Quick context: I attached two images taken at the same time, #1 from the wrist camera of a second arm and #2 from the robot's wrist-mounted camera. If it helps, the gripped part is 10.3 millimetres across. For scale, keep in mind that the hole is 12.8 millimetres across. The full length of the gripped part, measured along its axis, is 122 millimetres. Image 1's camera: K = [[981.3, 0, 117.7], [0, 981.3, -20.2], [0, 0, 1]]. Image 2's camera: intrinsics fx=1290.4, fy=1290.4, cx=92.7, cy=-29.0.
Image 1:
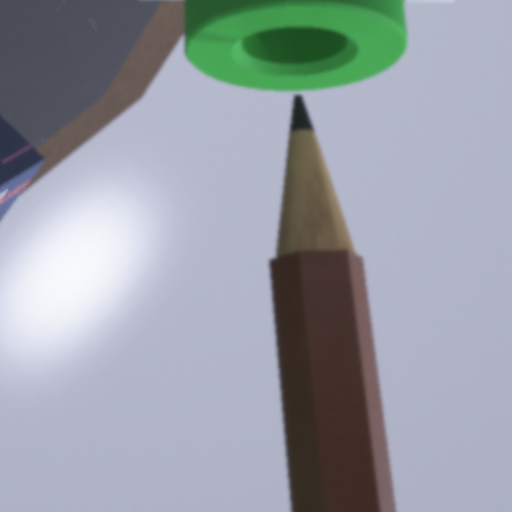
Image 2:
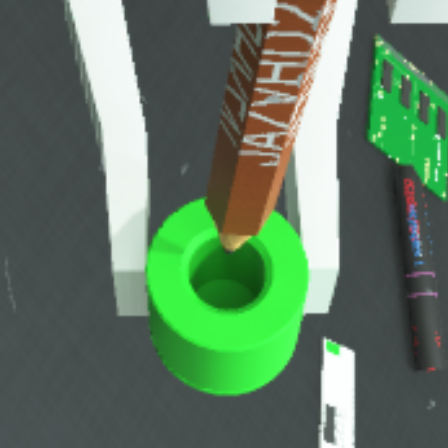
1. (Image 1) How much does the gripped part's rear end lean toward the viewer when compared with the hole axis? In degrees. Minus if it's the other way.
-1
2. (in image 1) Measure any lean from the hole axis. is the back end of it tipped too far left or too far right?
right
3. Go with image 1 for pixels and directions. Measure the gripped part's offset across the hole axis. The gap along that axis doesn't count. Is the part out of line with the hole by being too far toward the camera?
Yes
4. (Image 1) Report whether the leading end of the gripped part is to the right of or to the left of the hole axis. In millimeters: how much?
0 mm
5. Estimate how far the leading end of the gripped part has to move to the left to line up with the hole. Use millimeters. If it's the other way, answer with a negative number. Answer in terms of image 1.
0
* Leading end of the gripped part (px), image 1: (297, 95)
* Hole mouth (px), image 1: (294, 52)
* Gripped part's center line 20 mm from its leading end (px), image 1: (317, 270)
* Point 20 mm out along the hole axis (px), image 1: (302, 218)
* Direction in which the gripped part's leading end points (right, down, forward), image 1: [-0.02, -0.89, 0.45]
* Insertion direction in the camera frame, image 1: [0.04, -0.89, 0.46]
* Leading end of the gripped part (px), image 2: (228, 251)
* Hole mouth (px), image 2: (226, 269)
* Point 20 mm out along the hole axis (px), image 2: (230, 221)
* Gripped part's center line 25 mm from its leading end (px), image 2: (243, 189)
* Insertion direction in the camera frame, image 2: [0.06, 0.55, 0.83]
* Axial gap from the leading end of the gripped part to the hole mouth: 6 mm
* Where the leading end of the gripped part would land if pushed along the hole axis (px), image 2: (227, 264)
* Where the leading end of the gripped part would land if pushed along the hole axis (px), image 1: (295, 50)
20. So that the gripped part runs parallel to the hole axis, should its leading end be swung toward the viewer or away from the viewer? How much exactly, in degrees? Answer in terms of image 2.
1 degree toward
